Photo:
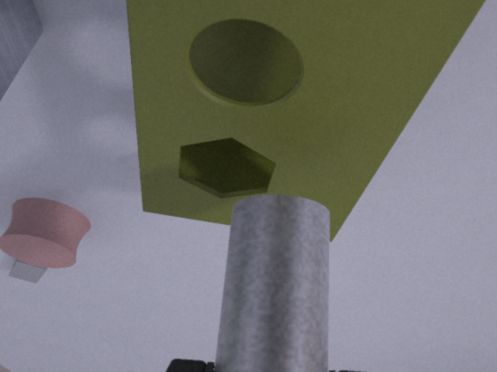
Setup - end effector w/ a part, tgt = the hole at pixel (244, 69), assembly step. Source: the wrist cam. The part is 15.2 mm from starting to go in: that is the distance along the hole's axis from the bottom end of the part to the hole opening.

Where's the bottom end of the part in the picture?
(281, 213)

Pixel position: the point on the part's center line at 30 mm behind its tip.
(272, 356)

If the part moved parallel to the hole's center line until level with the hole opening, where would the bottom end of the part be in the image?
(285, 160)

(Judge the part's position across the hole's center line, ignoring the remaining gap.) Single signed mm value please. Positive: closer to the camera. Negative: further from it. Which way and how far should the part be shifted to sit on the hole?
28.1

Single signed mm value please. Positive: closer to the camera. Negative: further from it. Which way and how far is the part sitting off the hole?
-28.1

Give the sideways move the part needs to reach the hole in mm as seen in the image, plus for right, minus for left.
-11.5 mm

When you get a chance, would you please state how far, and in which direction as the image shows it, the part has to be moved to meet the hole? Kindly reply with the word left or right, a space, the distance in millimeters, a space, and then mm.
left 11.5 mm

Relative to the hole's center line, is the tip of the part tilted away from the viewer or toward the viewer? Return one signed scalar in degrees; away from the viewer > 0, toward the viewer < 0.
-10.4

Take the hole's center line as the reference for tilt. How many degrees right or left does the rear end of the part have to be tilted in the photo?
1.8° left.

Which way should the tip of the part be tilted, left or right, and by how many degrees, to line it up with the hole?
Right, 1.8 degrees
